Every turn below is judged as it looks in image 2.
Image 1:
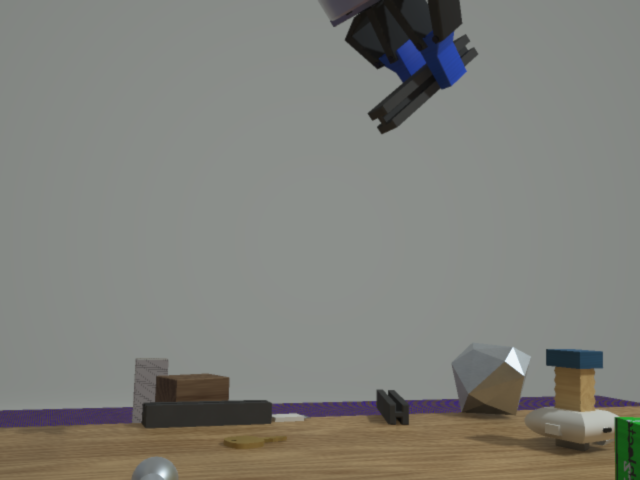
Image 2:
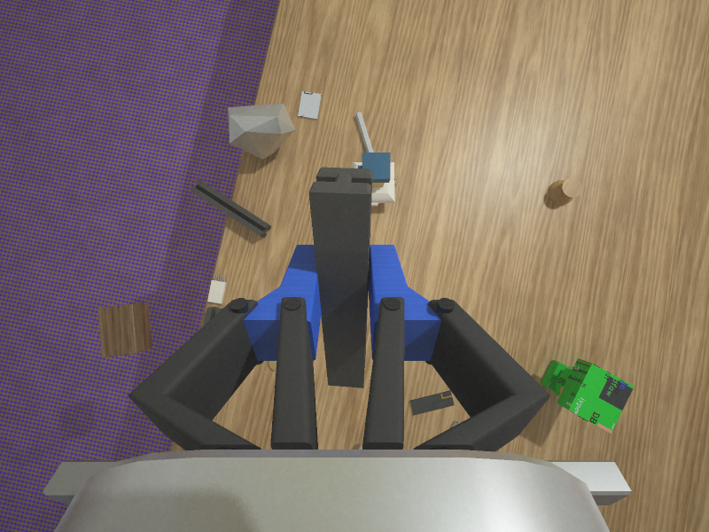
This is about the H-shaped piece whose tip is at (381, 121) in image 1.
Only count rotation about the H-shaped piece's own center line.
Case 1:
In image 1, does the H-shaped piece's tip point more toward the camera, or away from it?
toward
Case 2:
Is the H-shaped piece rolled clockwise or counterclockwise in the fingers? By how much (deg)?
clockwise, 5°
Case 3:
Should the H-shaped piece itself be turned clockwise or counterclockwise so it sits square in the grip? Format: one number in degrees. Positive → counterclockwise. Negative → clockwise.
+5
